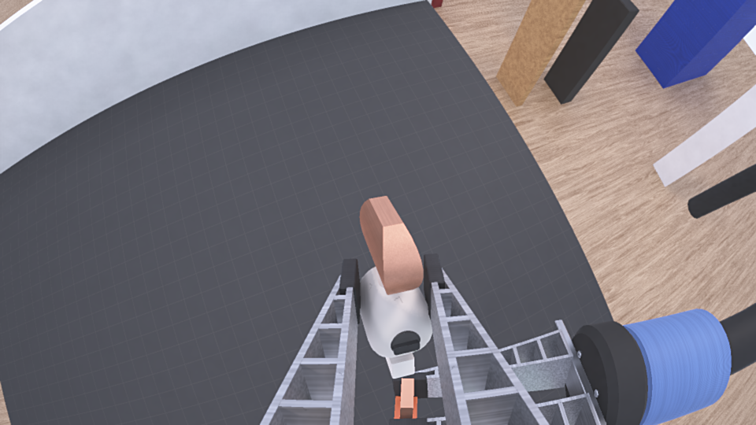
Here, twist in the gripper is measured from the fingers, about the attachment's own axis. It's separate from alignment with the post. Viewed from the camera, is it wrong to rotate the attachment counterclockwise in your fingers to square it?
Yes
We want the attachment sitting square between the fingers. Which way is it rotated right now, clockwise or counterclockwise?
Right now it's rotated counterclockwise, by 13°.
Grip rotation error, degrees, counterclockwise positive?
+13°
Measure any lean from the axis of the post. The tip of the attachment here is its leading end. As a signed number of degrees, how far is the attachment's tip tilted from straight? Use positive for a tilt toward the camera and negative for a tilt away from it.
-4°
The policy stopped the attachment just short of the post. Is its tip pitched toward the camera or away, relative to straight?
Its tip is pitched away from the camera.
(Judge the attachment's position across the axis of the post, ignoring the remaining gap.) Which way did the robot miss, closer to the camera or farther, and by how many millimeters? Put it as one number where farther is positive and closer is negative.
-2 mm
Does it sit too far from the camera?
No.
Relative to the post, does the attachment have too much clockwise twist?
No.
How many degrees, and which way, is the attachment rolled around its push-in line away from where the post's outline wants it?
17° counterclockwise.
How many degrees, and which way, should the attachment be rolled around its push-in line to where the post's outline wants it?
17° clockwise.
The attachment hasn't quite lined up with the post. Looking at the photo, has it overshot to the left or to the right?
It has overshot to the left.
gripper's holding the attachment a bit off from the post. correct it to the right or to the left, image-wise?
to the right
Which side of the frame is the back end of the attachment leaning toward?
Left
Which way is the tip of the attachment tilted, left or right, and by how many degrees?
Right, 4 degrees
